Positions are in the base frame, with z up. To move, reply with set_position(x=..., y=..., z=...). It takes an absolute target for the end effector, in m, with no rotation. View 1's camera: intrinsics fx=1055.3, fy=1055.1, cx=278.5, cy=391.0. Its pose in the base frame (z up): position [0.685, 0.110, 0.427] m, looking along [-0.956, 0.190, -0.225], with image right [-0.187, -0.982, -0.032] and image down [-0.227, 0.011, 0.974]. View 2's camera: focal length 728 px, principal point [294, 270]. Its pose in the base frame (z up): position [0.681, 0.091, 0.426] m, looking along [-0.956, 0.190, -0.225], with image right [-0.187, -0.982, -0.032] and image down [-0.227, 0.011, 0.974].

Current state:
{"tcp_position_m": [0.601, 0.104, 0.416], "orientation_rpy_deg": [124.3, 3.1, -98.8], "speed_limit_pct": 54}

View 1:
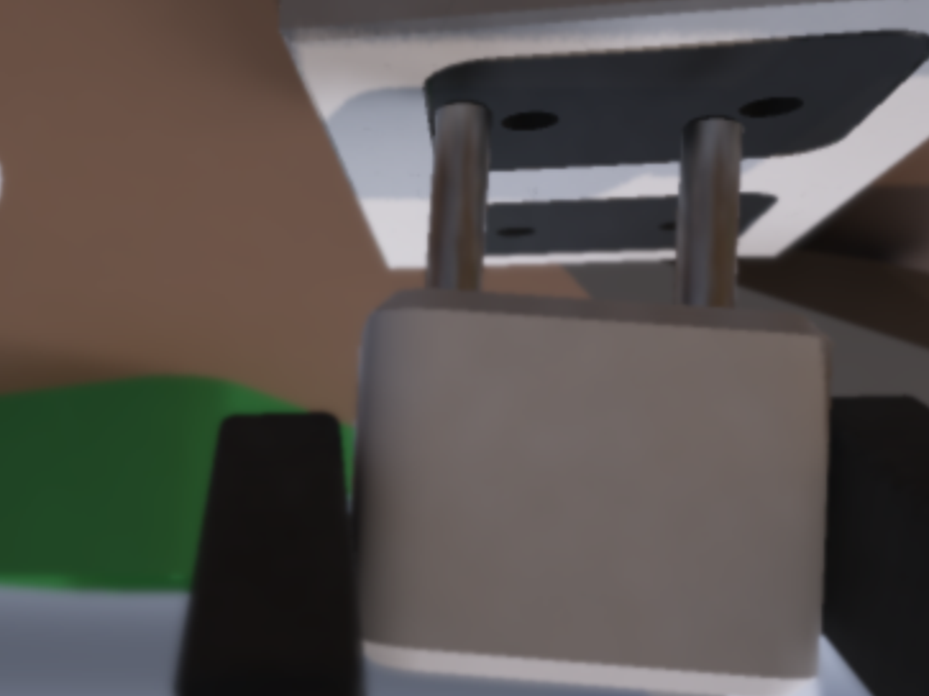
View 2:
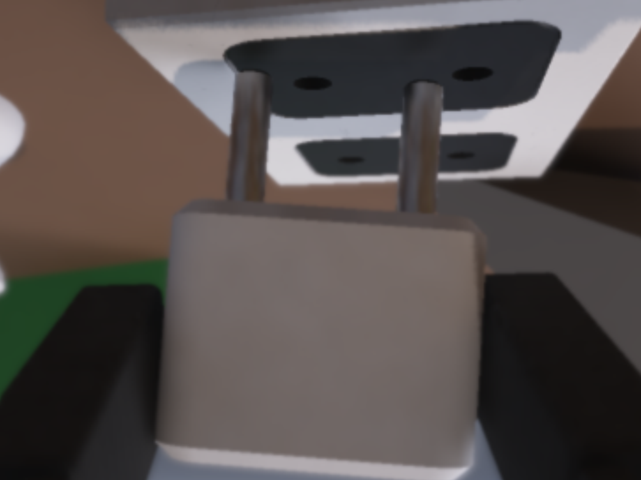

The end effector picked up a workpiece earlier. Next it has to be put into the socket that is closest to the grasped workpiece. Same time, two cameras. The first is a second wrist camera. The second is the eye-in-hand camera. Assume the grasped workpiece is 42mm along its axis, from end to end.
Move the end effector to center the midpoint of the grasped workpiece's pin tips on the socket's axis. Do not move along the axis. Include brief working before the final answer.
Now at [0.601, 0.104, 0.416]
Move by [-0.007, -0.005, -0.001]
x: 0.601 - 0.007 = 0.594
y: 0.104 - 0.005 = 0.099
z: 0.416 - 0.001 = 0.415
Final answer: set_position(x=0.594, y=0.099, z=0.415)
